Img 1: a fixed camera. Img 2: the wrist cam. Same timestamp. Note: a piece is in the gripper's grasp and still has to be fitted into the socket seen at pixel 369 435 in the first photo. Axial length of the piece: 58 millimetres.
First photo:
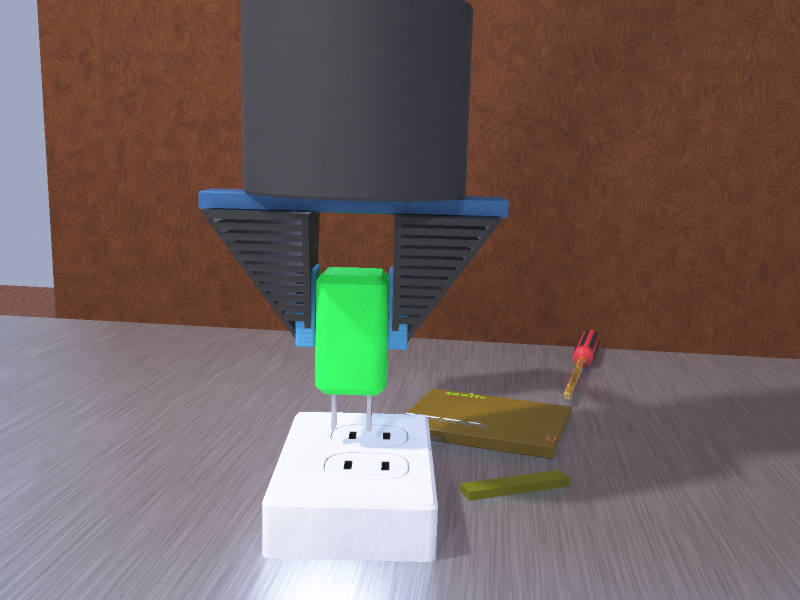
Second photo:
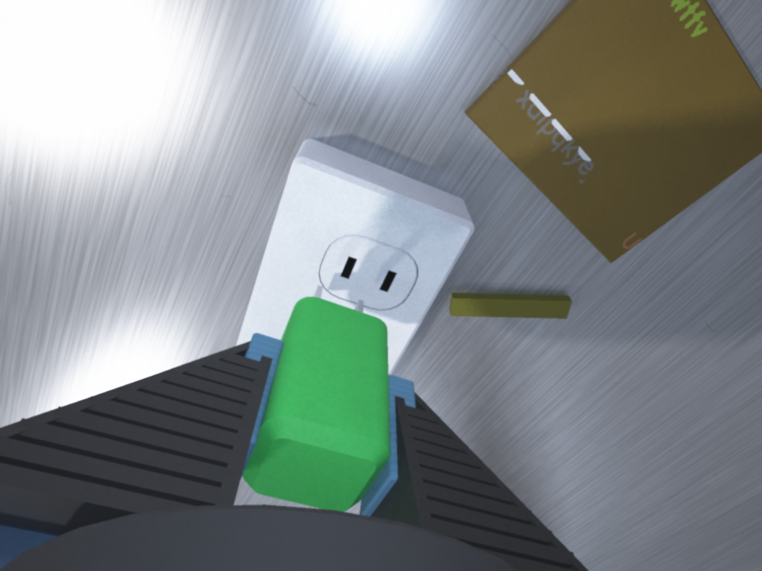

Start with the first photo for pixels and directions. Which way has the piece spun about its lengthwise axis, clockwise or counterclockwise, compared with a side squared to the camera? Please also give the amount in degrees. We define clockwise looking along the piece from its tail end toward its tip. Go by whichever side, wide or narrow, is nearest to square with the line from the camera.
4° clockwise
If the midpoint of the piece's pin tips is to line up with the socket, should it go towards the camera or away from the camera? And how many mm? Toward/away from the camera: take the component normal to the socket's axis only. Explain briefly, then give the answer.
The first photo: tip at (351, 428), socket at (369, 435)
The second photo: tip at (337, 300), socket at (368, 274)
Let g be the gap along the axis, d the offset away from the first photo's camera, and s the offset to the right in the first photo
s ≈ -6.7 mm
In the first photo it looks 2.5 mm out along the axis: 0.93 g + 0.35 d = 2.5
In the second photo it looks 8.0 mm out along the axis: 0.53 g - 0.81 d + 0.25 s = 8.0
Solving: g = 5.8 mm, d = -8.2 mm
Answer: 8.2 mm away
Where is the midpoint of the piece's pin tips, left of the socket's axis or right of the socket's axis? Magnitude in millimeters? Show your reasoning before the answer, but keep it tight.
Tip at (351, 428), socket at (369, 435)
Gap along the axis ≈ 5.8 mm
Pushed straight in, it lands at (351, 443)
Its miss has a component of 18.2 px left
Scale that way ≈ 2.71 px/mm
Offset = 18.2 / 2.71 = 6.7 mm
Answer: 6.7 mm left
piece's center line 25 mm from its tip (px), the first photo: (352, 361)
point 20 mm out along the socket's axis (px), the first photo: (370, 384)
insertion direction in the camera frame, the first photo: [-0.03, 0.98, 0.19]
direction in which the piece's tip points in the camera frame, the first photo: [-0.03, 0.98, 0.19]
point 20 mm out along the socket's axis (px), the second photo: (366, 314)
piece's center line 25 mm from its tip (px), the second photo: (329, 358)
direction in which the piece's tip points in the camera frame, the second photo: [0.00, -0.54, 0.84]
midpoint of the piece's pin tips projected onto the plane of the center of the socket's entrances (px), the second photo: (339, 289)
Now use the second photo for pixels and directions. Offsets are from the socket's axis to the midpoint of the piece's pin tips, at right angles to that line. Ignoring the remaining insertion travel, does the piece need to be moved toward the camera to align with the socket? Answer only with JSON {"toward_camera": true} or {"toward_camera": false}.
{"toward_camera": true}
